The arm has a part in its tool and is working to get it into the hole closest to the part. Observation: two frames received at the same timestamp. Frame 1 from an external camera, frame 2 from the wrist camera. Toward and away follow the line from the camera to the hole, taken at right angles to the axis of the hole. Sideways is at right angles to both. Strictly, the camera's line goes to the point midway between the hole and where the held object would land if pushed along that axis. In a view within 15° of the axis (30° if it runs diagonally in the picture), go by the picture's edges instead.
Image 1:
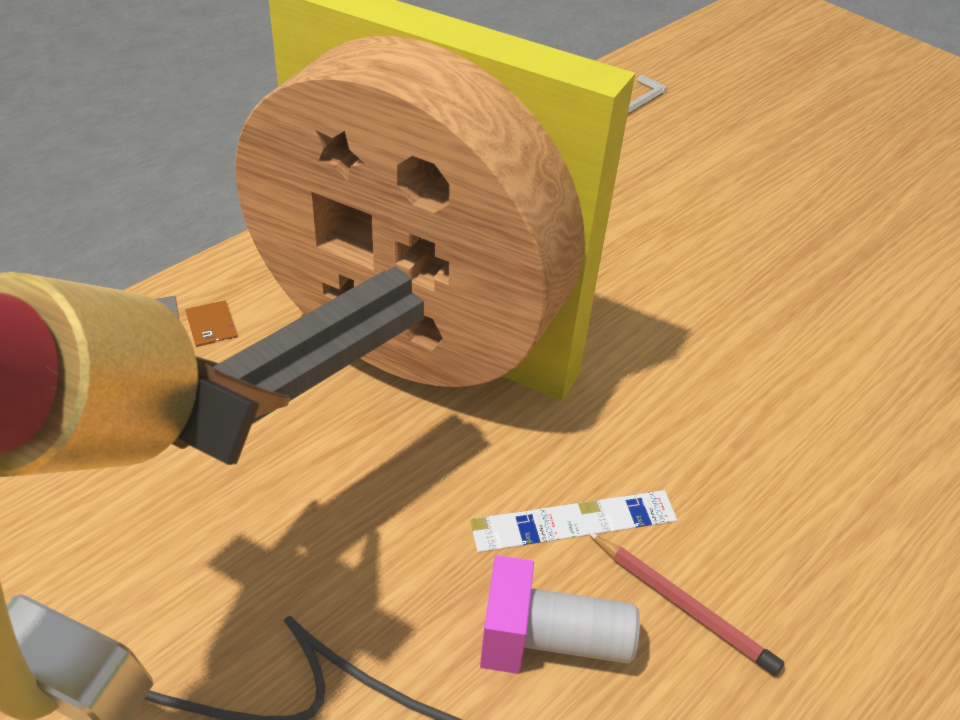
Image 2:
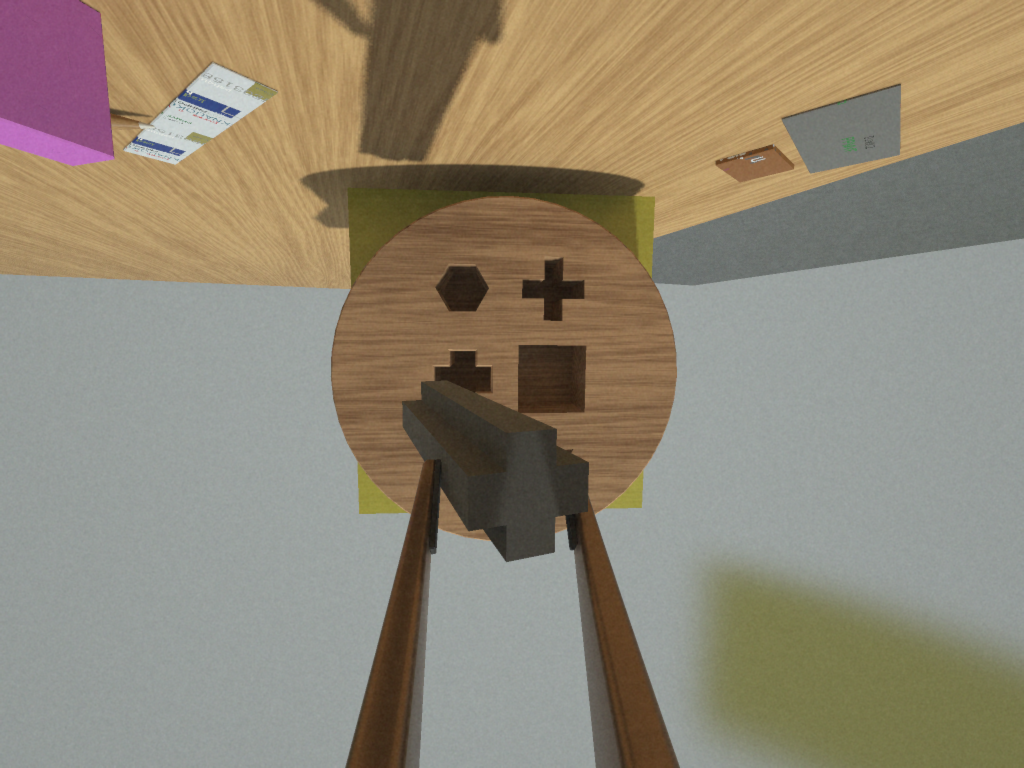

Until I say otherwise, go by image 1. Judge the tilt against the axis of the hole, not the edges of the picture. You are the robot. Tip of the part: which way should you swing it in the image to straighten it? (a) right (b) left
b
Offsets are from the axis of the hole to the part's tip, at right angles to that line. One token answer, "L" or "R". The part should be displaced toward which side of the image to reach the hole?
L
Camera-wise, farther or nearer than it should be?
Nearer
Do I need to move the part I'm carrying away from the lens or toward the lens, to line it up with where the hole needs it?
I need to move it away from the lens.
